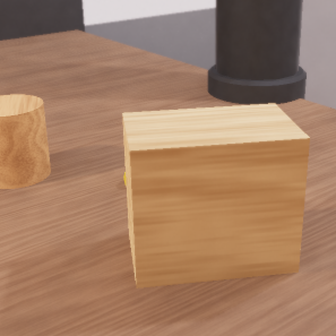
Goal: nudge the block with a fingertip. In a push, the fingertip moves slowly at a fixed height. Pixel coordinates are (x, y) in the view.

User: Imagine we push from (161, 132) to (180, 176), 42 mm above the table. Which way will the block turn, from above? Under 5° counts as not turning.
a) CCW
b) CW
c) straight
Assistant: a
